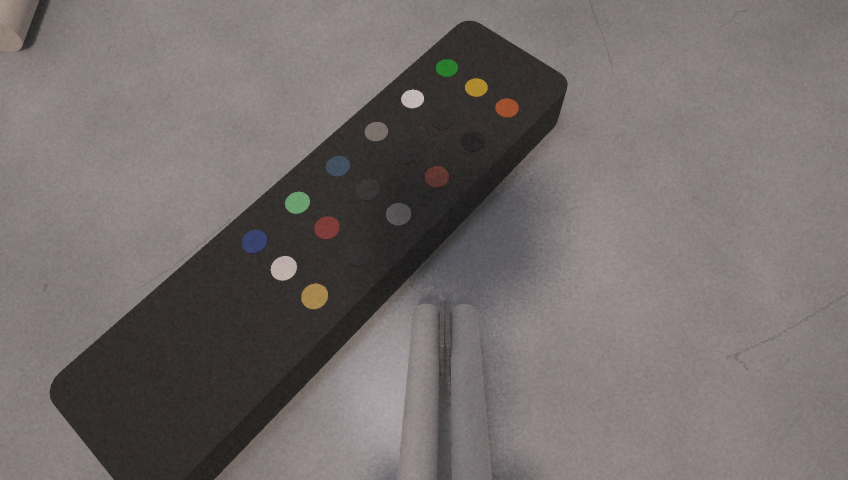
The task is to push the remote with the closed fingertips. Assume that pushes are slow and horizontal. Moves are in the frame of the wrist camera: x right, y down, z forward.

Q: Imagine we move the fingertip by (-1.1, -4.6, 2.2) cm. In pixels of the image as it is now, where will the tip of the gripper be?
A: (404, 153)

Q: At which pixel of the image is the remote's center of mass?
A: (342, 232)

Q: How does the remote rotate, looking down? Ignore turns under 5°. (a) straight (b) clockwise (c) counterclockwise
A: c

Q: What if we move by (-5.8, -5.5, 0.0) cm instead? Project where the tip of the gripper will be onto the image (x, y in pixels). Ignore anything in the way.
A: (225, 105)

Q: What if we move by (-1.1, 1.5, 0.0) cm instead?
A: (402, 372)
